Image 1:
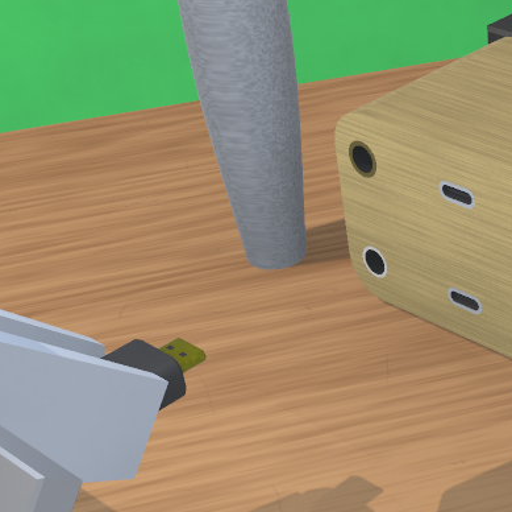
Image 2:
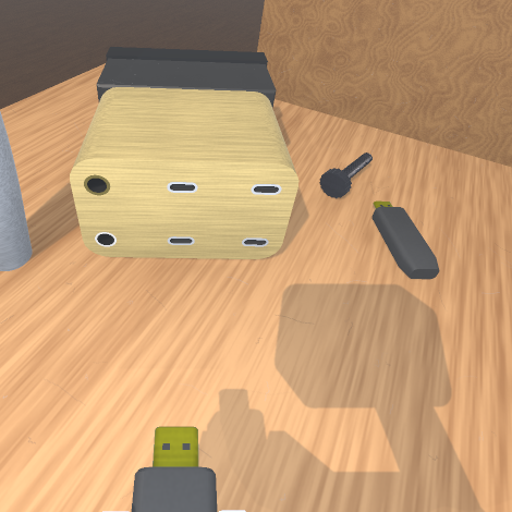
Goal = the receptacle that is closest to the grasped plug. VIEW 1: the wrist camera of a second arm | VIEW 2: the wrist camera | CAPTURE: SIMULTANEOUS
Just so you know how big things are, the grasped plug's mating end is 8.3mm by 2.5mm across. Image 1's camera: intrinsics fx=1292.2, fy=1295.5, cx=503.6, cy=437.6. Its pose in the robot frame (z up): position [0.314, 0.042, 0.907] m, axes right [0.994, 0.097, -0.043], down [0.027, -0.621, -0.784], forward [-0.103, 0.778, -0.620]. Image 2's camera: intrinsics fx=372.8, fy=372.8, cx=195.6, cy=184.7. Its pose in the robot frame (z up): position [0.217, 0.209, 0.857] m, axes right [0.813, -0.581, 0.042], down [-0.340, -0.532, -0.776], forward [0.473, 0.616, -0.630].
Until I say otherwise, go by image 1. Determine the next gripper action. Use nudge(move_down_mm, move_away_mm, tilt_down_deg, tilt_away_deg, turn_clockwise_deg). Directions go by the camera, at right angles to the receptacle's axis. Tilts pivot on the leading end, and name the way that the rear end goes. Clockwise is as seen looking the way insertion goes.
nudge(-0.1, -0.1, 0, 0, 0)
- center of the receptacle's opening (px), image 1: (457, 194)
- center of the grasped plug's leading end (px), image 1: (192, 348)
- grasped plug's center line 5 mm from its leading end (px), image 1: (170, 360)
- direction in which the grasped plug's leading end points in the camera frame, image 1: [0.65, -0.49, 0.58]
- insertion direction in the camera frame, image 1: [0.65, -0.49, 0.58]
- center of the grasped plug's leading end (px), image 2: (176, 428)
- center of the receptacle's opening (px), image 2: (182, 187)
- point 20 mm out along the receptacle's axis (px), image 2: (181, 229)
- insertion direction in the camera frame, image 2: [-0.01, -0.63, 0.78]
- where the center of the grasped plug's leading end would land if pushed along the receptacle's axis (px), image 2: (182, 187)
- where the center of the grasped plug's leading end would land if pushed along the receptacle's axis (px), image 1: (457, 195)

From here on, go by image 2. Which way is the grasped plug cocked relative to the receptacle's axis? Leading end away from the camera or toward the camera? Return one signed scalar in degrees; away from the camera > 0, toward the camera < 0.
0
